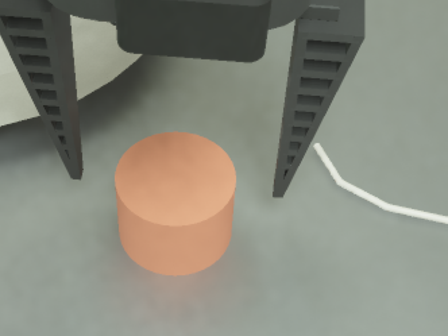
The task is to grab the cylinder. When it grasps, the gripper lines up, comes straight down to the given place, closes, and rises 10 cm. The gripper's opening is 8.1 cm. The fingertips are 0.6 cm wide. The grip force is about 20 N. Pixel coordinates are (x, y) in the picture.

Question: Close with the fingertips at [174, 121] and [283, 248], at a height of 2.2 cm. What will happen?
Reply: It slips out as the fingers close.
